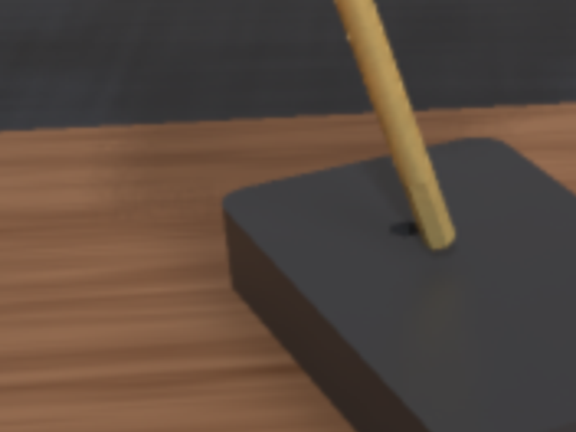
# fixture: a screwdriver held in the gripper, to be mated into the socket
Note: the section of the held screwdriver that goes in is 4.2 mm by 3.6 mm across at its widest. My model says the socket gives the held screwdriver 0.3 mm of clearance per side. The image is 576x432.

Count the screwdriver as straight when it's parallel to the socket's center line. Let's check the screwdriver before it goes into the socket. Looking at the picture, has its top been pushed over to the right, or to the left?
Left
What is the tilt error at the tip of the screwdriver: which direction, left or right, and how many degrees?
Right, 15°
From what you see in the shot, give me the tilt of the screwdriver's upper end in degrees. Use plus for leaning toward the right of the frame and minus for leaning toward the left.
-15°
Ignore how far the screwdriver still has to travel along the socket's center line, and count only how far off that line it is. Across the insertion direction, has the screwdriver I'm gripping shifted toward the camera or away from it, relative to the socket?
It has shifted toward the camera.
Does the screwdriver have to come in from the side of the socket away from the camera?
No
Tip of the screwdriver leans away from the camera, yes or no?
Yes
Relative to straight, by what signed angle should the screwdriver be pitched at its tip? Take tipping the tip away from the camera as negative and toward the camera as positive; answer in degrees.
+7°
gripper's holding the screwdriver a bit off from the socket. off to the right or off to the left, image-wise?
to the right
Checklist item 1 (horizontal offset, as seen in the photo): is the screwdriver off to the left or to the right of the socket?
Right
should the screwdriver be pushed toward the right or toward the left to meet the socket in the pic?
toward the left
